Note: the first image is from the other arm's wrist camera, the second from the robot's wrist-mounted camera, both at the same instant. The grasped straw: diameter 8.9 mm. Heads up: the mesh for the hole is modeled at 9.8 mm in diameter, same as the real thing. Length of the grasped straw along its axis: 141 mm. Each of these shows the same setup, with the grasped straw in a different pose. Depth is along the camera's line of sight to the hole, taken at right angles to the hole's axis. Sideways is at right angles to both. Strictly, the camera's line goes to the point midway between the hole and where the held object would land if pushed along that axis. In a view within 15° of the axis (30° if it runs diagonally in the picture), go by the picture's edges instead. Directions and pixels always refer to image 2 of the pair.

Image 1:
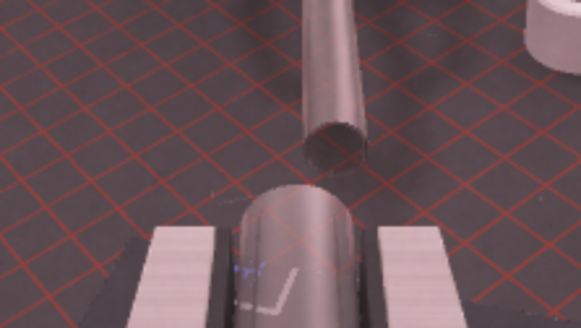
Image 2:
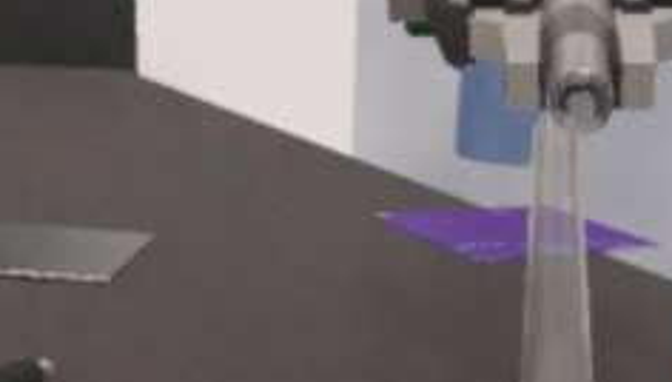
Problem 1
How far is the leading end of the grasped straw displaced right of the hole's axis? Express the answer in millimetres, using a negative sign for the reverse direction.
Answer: -5
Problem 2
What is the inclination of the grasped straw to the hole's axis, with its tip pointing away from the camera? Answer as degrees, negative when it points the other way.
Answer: 0.0
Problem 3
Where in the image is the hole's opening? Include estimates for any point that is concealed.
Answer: x=581, y=103

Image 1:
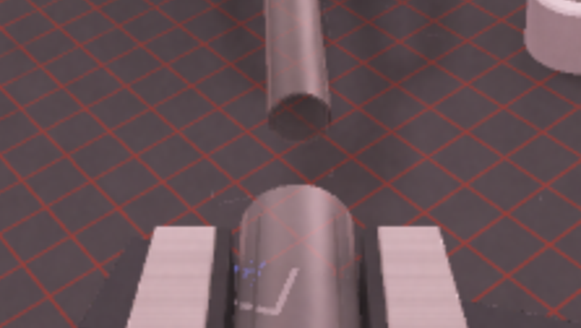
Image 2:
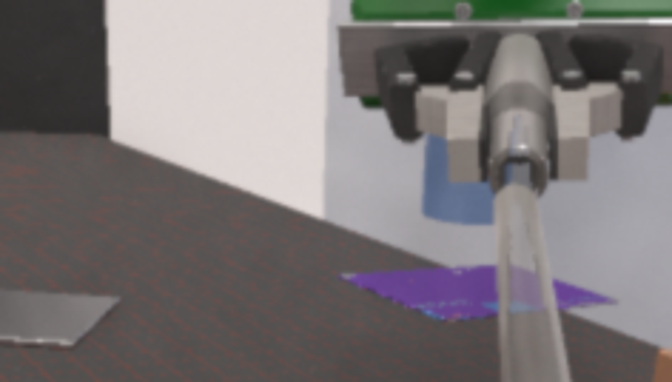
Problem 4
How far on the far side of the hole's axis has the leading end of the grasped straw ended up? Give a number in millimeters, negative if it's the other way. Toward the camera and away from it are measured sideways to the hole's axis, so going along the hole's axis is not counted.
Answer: -1
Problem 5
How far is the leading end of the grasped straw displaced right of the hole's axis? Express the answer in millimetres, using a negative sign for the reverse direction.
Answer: 0
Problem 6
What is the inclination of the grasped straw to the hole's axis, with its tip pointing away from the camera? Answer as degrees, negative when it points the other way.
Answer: 4.2
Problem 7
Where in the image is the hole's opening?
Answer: x=518, y=176

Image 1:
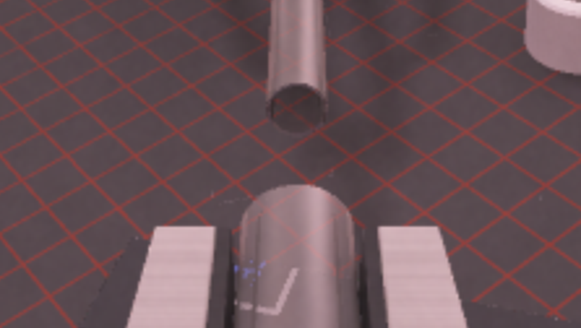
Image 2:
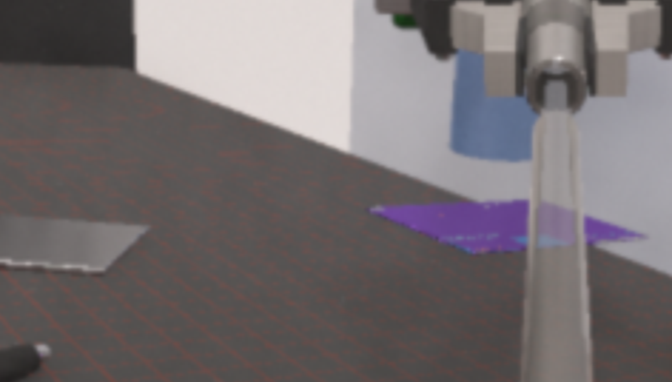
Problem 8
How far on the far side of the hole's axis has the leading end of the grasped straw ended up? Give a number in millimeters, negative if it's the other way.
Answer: 0
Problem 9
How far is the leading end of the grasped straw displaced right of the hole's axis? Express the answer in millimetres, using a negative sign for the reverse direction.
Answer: 0
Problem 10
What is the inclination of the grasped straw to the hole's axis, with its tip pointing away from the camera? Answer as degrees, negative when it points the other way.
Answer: 0.0
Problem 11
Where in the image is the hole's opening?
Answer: x=555, y=90

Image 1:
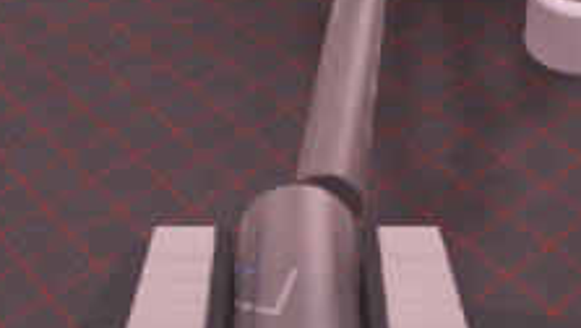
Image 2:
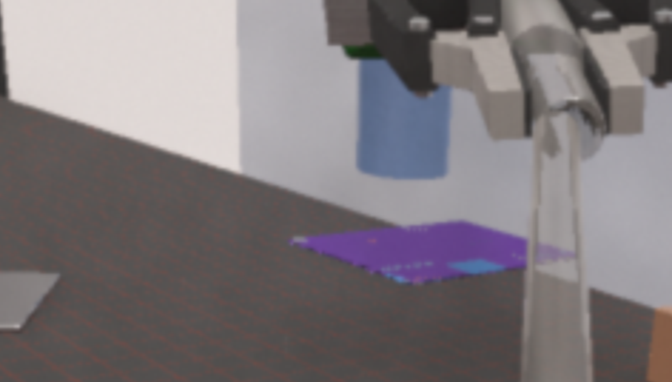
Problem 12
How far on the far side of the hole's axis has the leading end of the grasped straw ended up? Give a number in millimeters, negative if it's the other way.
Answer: -2
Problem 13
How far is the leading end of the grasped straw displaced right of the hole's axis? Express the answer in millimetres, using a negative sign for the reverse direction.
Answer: -3
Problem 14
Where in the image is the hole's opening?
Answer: x=572, y=131

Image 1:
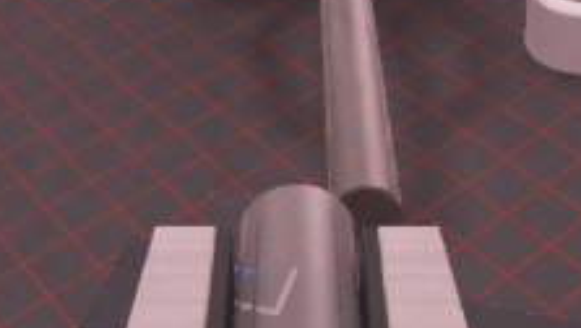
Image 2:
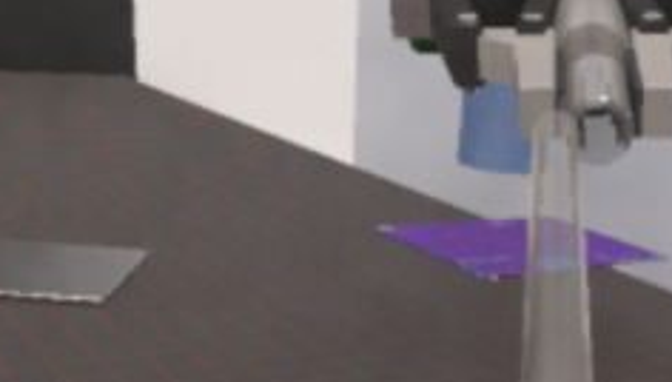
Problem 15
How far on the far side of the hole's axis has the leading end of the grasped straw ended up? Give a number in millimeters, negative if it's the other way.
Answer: -1
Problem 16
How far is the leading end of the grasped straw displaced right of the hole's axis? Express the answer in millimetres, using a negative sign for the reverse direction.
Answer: -8
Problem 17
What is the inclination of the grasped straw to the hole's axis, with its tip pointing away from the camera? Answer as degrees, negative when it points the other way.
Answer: 0.0
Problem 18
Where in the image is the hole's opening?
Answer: x=599, y=132
